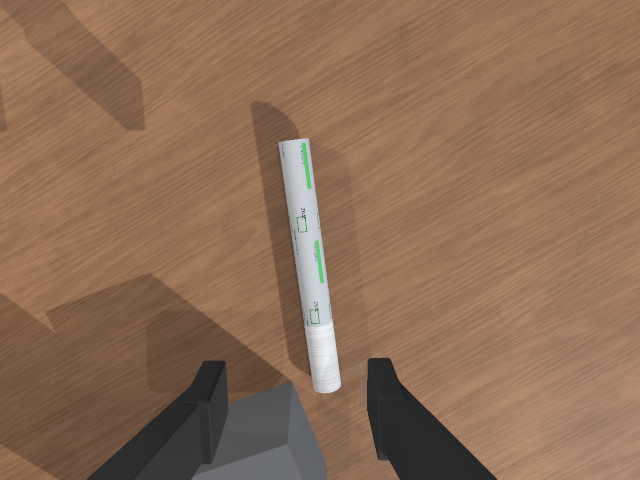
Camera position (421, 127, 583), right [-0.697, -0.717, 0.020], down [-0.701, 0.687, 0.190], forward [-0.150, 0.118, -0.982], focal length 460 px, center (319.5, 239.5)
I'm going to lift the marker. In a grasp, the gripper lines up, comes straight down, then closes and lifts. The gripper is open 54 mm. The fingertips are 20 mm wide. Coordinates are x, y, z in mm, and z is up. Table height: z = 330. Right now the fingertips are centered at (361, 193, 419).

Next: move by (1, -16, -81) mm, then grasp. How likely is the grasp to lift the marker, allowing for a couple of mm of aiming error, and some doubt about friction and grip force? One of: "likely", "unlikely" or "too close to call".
too close to call
